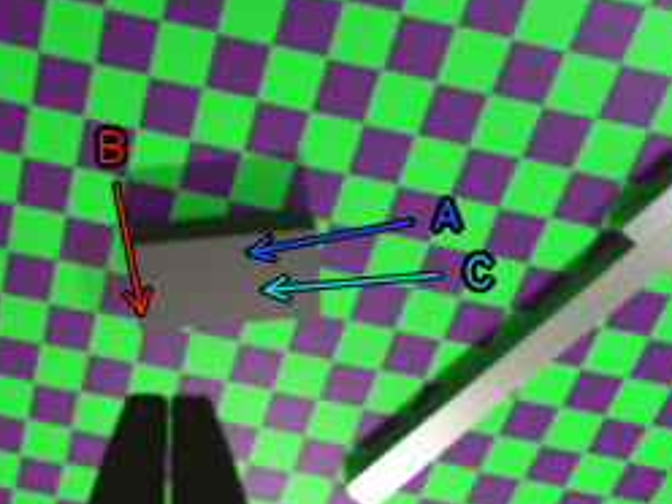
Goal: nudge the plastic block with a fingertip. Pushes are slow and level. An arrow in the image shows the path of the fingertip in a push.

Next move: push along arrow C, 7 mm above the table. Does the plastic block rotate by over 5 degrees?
Yes
